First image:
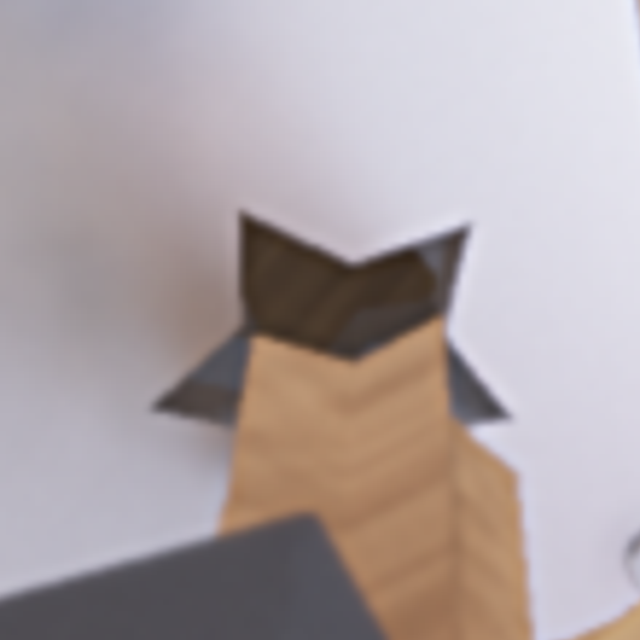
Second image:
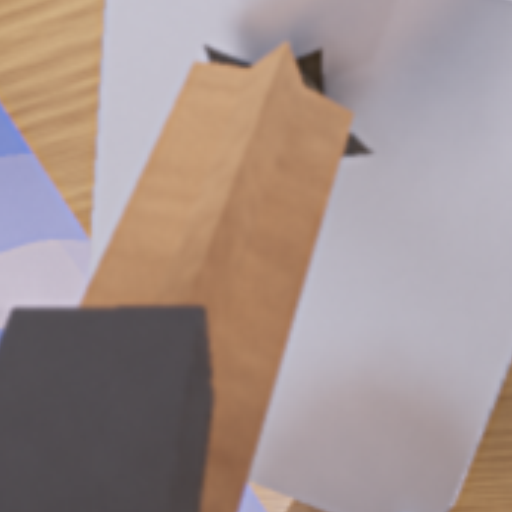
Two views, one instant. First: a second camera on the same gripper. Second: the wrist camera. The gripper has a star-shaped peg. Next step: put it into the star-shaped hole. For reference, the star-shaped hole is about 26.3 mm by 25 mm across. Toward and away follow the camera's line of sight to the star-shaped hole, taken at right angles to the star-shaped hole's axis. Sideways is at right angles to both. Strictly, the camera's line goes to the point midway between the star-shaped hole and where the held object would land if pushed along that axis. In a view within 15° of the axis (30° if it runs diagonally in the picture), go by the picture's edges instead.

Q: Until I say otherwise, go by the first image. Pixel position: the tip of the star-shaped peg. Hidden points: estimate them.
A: (365, 438)
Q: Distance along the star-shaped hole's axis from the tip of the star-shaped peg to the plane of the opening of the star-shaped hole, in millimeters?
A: 2.9 mm
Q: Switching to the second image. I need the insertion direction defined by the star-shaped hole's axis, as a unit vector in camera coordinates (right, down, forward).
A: [0.31, -0.55, 0.77]
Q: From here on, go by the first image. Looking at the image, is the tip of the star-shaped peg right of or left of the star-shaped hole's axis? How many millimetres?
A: 0.3 mm right
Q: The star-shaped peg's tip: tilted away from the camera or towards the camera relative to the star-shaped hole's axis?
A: Away
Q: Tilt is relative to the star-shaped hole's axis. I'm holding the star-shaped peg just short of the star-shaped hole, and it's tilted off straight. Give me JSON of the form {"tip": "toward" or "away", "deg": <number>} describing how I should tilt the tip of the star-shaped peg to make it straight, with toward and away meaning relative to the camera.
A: {"tip": "toward", "deg": 5}
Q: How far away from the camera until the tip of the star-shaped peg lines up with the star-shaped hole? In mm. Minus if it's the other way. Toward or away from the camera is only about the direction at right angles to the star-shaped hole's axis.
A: -4.9
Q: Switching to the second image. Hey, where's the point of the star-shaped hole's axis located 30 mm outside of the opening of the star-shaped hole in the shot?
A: (184, 264)
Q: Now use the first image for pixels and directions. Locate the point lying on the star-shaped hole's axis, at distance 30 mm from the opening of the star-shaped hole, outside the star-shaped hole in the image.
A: (397, 580)
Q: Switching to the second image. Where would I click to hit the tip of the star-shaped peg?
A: (270, 101)
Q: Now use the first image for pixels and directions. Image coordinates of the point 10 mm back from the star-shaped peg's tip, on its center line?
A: (362, 500)
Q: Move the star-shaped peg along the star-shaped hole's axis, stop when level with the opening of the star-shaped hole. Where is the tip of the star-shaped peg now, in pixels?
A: (360, 419)
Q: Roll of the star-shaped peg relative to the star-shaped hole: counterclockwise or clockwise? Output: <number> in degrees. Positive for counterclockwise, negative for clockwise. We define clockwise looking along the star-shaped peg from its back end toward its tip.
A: +12
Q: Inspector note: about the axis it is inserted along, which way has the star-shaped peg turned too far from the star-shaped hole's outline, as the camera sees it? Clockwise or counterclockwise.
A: counterclockwise
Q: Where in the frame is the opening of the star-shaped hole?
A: (341, 360)
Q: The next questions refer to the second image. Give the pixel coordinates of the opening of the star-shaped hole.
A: (275, 120)
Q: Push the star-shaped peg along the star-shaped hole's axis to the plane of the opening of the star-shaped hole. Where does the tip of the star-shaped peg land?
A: (278, 89)
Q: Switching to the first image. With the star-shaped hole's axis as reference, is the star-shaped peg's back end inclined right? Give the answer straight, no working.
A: No
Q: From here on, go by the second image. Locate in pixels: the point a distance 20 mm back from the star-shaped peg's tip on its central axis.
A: (229, 210)
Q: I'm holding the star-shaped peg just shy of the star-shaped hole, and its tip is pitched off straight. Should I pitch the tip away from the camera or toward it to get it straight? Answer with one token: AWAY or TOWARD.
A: AWAY
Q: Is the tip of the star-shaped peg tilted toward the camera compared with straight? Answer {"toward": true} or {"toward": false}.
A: {"toward": true}
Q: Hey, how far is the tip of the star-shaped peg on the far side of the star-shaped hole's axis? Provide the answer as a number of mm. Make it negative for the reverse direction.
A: -4.6
